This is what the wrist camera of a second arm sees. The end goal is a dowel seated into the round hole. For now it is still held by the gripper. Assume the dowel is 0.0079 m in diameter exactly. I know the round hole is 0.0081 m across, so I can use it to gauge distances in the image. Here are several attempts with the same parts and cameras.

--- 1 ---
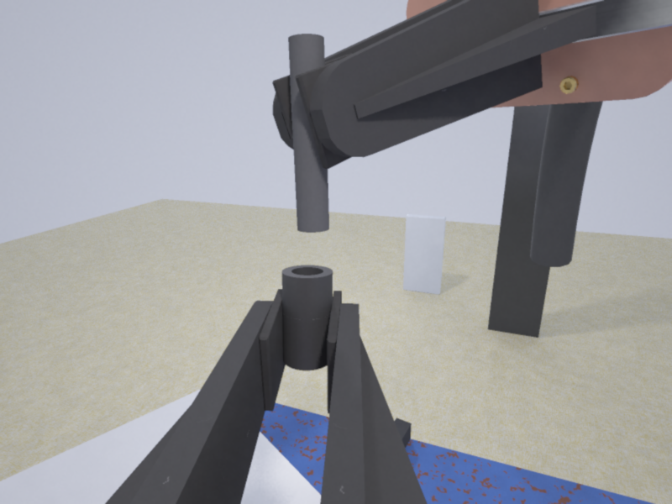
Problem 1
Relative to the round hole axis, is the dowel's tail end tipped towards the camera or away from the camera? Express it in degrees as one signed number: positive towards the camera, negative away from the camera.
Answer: 3
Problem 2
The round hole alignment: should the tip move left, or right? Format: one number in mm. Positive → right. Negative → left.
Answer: -1.5
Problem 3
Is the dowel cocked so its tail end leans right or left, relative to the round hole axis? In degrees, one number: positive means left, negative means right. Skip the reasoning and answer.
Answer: 2
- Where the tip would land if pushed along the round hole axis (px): (313, 271)
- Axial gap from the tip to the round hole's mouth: 10.7 mm

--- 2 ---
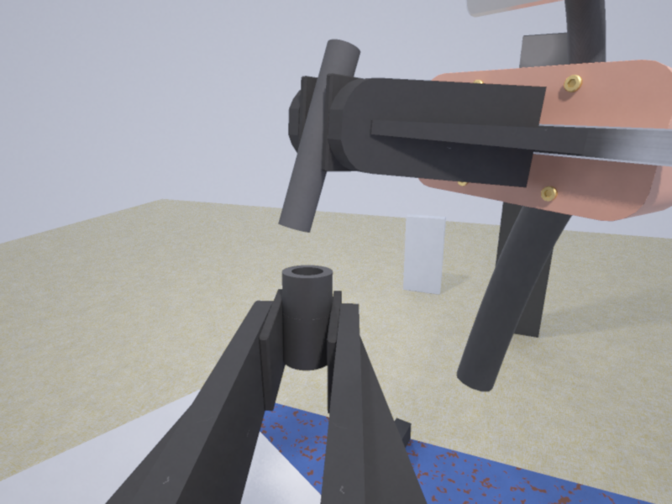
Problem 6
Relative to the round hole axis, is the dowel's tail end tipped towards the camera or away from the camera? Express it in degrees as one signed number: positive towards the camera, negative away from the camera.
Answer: -4
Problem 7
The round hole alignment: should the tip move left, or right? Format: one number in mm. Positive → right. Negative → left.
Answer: 3.2
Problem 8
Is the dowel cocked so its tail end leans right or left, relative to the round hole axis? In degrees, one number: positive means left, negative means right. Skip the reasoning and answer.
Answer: -16
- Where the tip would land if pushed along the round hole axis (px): (294, 273)
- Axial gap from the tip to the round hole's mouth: 11.4 mm
